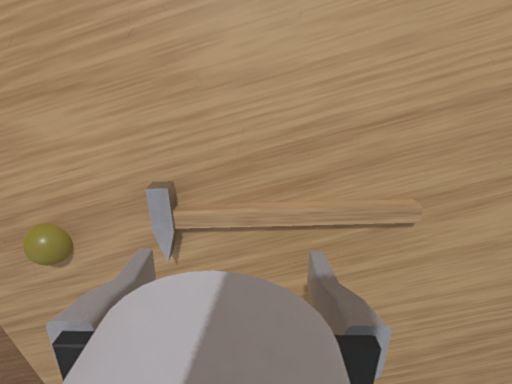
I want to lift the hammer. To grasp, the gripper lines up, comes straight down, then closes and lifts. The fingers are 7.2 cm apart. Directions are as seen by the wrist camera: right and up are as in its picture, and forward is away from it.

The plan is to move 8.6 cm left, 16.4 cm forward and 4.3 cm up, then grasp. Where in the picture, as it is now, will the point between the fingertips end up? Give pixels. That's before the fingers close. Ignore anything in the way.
[160, 183]

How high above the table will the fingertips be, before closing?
0.4 cm

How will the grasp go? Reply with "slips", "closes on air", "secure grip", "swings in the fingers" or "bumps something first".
secure grip
